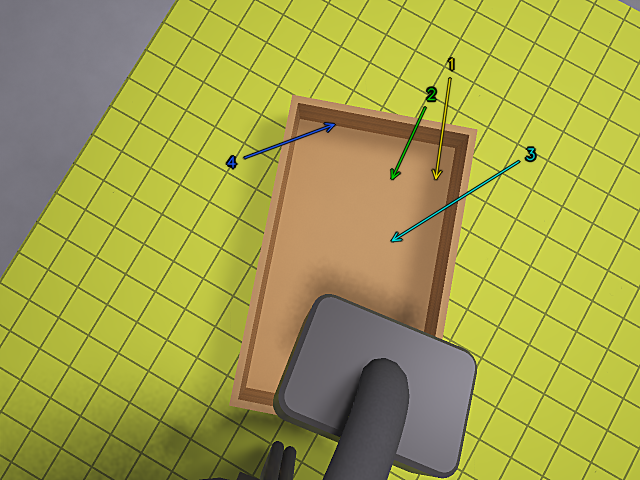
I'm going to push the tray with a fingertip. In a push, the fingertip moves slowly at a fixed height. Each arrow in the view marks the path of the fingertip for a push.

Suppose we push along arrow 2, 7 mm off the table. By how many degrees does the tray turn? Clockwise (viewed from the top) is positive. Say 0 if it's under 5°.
0

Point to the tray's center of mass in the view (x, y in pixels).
(353, 264)
